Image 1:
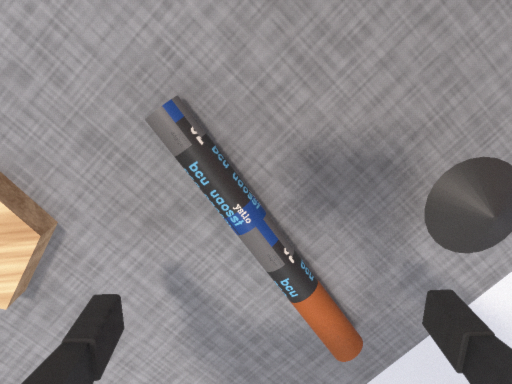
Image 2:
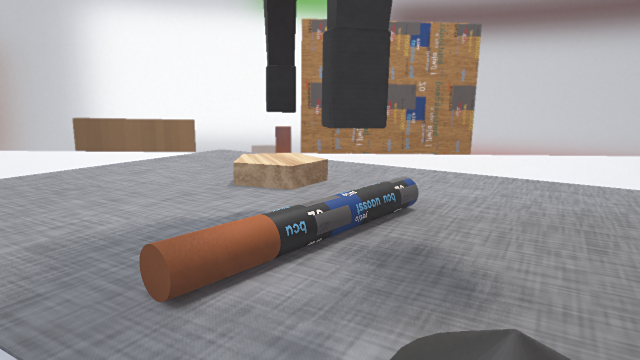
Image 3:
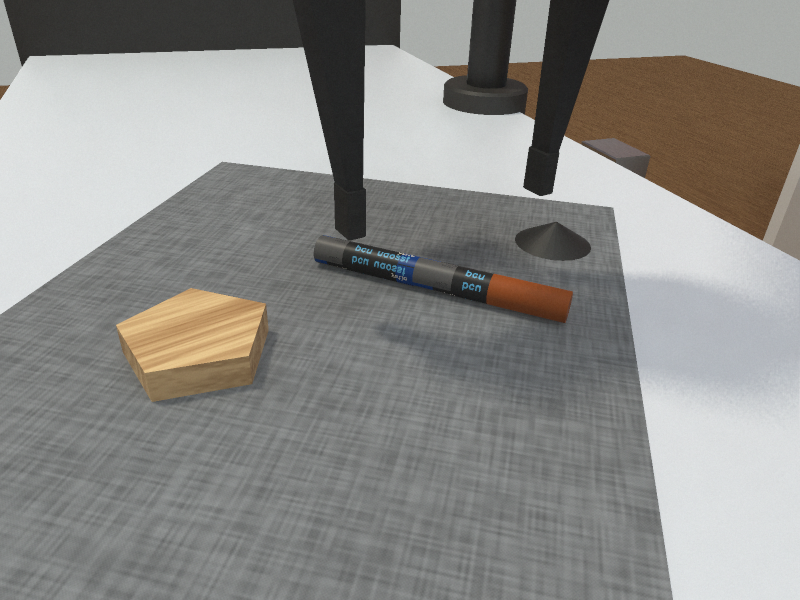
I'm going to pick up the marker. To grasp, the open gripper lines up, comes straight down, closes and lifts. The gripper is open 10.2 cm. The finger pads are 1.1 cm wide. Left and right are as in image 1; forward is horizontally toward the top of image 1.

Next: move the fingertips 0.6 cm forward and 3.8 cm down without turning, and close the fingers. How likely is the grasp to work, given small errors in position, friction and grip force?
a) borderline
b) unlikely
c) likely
a

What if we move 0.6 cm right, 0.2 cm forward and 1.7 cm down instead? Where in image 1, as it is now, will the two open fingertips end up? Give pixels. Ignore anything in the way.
(152, 280) and (419, 277)

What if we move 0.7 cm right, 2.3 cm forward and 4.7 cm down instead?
(167, 200) and (398, 199)

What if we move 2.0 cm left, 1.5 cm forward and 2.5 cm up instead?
(7, 321) and (399, 315)

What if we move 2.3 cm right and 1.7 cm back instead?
(195, 351) and (481, 346)
